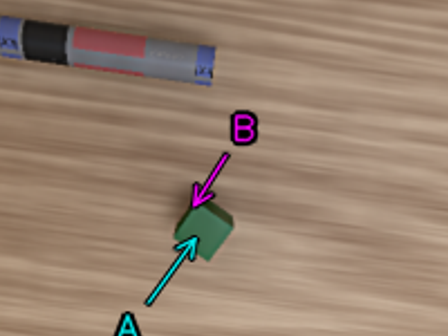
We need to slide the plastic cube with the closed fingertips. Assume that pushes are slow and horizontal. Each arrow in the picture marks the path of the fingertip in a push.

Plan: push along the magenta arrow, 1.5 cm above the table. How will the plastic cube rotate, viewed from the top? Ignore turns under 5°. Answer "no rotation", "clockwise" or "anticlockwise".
anticlockwise
